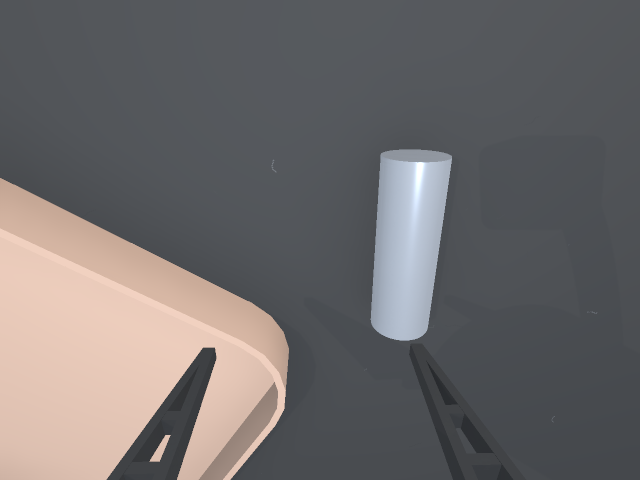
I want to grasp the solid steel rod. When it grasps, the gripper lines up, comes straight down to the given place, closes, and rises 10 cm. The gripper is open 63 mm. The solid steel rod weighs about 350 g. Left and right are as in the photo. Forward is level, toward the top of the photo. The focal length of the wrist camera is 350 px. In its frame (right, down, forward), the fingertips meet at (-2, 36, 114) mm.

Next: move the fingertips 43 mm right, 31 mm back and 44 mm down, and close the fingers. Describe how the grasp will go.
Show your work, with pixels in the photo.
Open fingertips: (337, 337) and (468, 334)
Their height above the table: 17 mm
Way in: clear.
Between the pads: nothing. They close 3 mm to the side of it.
Answer: The fingers miss it, and close on air.

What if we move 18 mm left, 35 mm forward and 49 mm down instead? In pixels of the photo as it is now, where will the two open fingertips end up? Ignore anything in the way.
(189, 202) and (343, 200)

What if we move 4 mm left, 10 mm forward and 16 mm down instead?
(211, 298) and (389, 295)

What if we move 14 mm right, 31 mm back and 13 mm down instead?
(270, 391) and (429, 388)

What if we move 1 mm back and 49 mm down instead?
(242, 279) and (381, 277)

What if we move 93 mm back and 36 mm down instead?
(254, 443) and (373, 440)

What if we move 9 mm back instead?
(219, 374) and (407, 370)

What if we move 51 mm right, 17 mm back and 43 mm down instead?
(356, 313) and (492, 311)

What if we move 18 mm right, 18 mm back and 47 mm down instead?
(284, 311) and (418, 309)
